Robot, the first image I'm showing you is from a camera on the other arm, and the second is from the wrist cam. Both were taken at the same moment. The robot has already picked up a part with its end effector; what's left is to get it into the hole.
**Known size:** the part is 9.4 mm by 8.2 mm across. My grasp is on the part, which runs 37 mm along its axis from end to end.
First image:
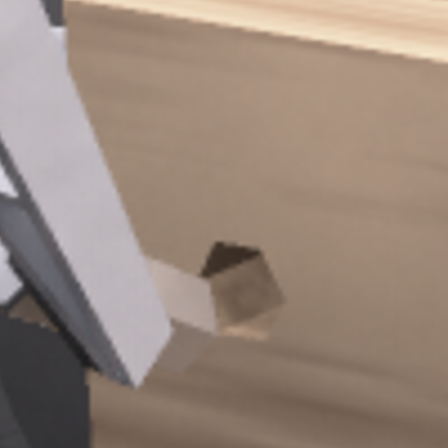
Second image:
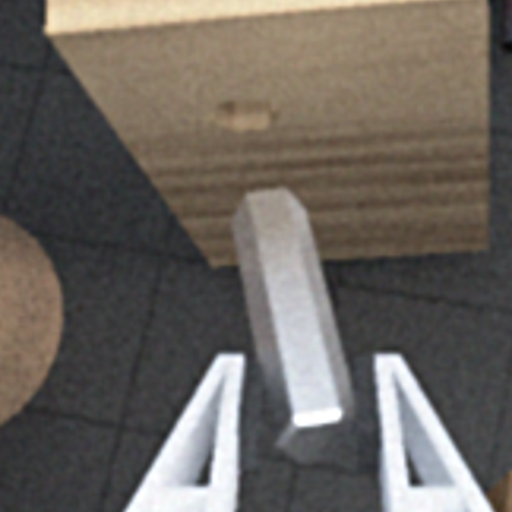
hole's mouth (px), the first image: [240, 291]
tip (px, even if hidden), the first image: [172, 320]
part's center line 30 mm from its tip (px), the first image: [29, 265]
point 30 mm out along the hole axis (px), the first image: [25, 382]
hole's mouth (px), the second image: [245, 115]
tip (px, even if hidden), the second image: [267, 212]
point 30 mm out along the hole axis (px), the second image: [245, 340]
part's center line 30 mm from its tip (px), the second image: [308, 393]
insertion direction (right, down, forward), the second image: [-0.01, -0.98, 0.21]
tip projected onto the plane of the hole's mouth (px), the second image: [267, 108]
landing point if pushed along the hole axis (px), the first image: [268, 279]

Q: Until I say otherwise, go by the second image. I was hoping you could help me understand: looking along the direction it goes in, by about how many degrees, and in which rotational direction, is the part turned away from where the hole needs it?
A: 9° clockwise

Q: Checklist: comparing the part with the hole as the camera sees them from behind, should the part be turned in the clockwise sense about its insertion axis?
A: No

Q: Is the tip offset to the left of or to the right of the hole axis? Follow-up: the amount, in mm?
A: right, 3 mm

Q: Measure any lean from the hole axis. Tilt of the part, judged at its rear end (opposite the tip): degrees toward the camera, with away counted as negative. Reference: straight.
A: 28°

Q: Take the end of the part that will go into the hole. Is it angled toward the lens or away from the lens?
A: Away from the lens

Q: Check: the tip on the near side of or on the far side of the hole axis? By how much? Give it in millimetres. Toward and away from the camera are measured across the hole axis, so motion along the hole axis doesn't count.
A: near side, 2 mm

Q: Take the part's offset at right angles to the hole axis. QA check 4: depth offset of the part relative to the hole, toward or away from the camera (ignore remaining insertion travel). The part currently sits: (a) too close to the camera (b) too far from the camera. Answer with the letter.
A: a

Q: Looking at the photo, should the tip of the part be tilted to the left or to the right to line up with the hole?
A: To the right.

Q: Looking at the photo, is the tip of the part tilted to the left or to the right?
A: To the left.
